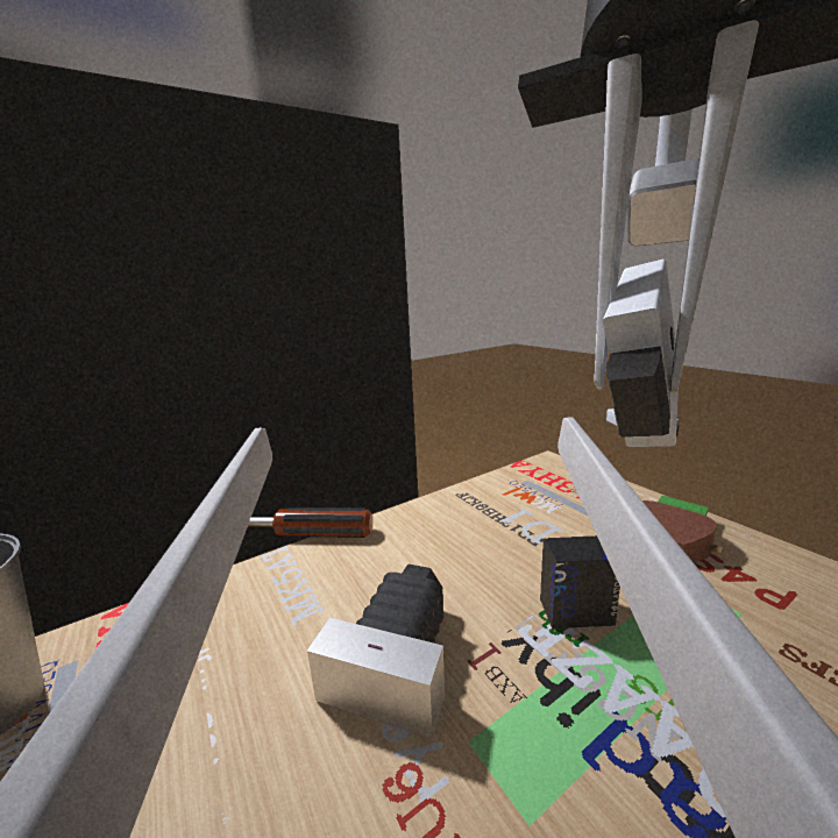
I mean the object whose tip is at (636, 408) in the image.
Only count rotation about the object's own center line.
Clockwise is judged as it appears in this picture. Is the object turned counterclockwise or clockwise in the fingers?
counterclockwise
